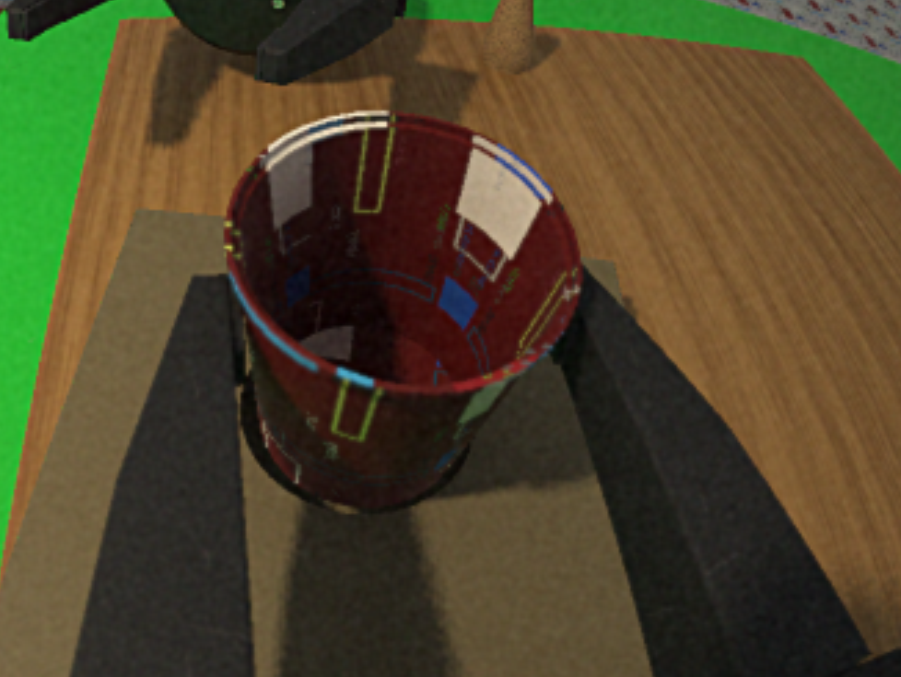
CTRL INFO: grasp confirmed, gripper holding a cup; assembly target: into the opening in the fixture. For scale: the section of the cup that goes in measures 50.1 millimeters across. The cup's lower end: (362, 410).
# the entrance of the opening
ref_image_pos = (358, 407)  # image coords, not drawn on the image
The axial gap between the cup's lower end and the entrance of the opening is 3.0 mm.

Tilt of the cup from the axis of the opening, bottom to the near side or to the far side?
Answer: far side
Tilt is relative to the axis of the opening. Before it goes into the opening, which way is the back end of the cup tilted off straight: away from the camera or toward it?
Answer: The back end is tilted 6° toward the camera.
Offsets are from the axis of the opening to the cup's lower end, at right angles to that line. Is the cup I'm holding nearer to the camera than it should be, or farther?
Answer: It's nearer than it should be.
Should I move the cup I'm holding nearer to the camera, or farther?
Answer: I should move it farther.
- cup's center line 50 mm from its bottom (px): (394, 286)
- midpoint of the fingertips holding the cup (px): (391, 282)
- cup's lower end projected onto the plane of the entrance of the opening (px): (360, 417)
